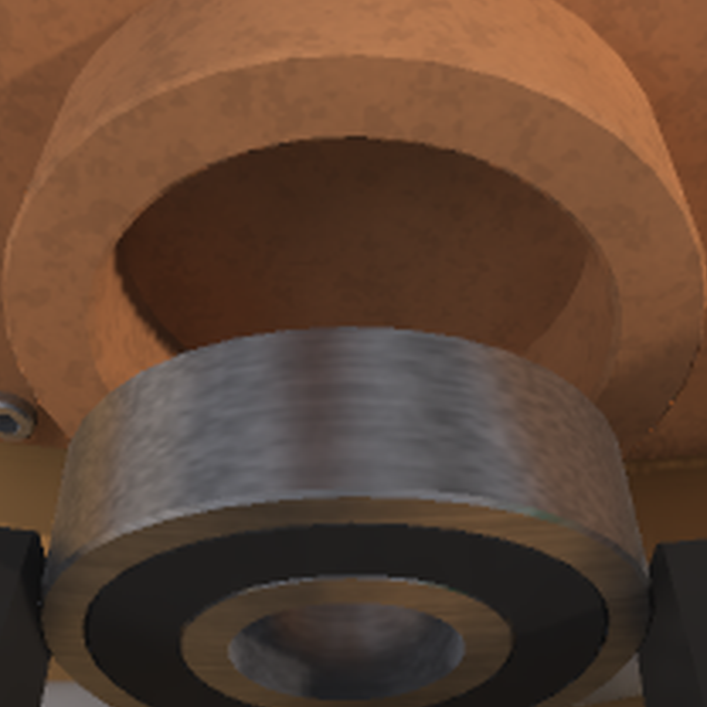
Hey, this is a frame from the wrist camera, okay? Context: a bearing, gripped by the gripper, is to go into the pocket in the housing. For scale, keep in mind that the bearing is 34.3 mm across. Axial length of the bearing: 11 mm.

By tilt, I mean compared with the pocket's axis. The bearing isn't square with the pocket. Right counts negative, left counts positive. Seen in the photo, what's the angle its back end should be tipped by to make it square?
2°

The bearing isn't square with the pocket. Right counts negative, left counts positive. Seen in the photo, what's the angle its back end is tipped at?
-2°

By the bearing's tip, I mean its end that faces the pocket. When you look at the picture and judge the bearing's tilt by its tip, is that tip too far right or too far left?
The tip is too far left.

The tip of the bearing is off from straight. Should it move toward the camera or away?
away

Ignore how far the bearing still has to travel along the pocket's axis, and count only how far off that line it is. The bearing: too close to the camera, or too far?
Too far

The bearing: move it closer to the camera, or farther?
Closer

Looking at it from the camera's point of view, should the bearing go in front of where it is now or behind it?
front
